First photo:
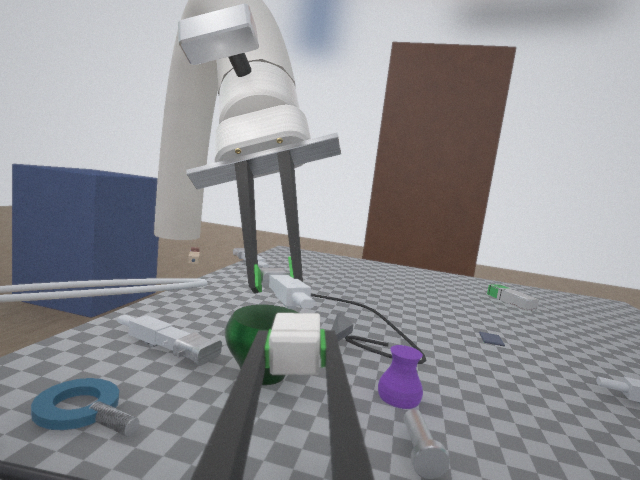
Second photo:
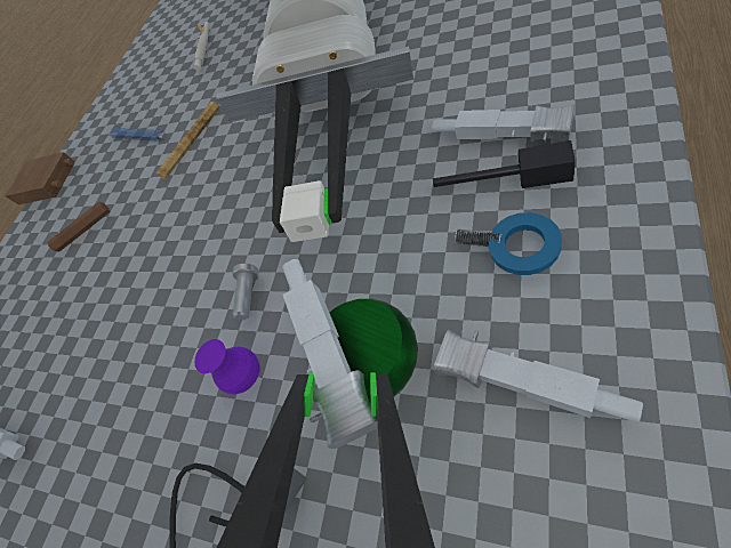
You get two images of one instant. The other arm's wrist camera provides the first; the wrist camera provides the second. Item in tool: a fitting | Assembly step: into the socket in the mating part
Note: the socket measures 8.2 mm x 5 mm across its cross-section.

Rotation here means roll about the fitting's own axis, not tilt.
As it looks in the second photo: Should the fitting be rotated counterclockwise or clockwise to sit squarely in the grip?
clockwise
